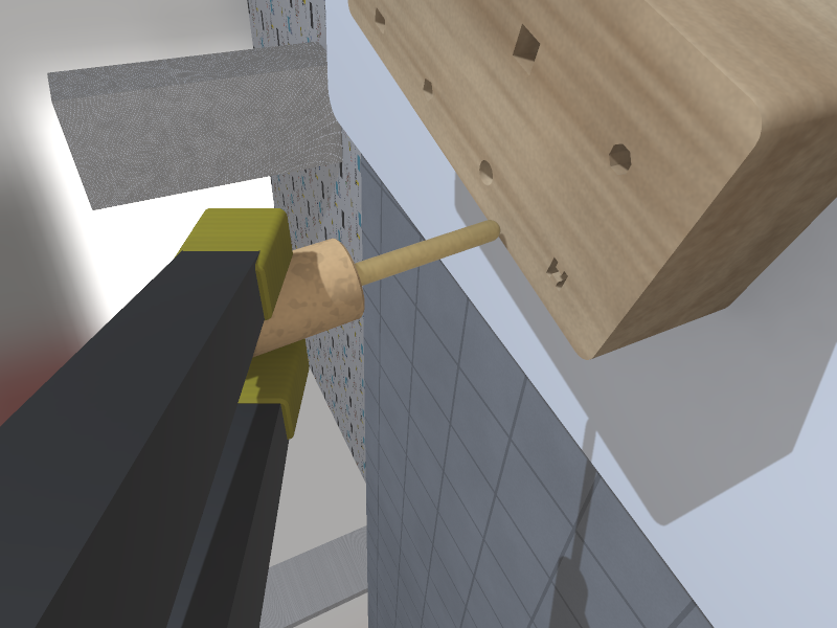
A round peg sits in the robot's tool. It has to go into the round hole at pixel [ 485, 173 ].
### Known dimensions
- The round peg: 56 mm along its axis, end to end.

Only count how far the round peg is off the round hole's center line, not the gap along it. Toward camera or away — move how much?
2.0 mm away from the camera.
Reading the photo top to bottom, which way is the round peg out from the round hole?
Toward the bottom
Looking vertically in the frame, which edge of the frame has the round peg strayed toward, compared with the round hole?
The bottom edge
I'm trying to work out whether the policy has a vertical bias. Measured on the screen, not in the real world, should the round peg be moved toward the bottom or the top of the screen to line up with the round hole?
Top
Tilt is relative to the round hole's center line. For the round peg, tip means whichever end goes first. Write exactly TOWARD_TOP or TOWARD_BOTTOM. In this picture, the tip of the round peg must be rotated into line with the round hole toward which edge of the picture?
TOWARD_BOTTOM
